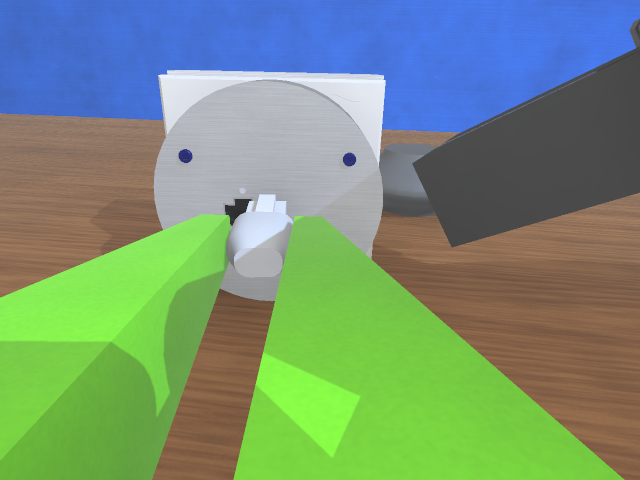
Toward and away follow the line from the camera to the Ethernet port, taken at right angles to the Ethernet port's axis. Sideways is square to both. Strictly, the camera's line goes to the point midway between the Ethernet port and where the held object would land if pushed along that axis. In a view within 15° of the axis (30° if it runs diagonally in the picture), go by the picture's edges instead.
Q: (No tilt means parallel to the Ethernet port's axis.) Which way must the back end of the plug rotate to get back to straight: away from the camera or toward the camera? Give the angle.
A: Toward the camera, 3°
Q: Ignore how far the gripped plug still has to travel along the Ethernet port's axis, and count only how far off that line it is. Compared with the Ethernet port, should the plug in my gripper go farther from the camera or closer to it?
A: It should go farther from the camera.
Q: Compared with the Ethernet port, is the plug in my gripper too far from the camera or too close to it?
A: It's too close to the camera.
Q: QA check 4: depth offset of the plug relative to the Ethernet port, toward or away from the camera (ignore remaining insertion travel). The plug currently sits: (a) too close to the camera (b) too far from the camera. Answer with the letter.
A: a
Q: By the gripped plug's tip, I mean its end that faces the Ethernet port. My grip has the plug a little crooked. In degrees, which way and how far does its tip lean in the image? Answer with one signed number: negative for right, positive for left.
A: 4°
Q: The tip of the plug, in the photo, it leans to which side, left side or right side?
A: left
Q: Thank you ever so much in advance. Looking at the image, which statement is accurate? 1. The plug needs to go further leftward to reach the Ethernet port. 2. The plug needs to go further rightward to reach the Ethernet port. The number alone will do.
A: 1
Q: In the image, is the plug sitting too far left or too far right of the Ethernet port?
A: Right
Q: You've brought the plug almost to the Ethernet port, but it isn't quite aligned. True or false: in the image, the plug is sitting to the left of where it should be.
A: False
